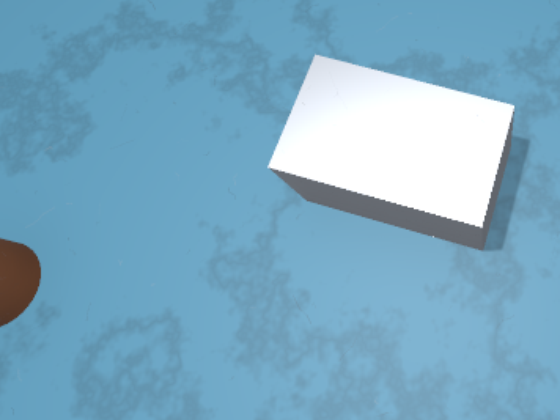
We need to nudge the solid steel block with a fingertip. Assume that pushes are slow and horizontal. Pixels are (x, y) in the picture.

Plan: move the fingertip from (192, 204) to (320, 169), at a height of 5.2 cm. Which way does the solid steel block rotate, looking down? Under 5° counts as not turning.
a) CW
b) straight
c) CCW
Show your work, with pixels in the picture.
In the picture, it goes mostly right.
The center of mass is at (402, 156). Projected to the push's height, it's at (399, 149).
The push's line passes through the center of mass.
Pushing right, through the center of mass, slides it with almost no turn.
Answer: b
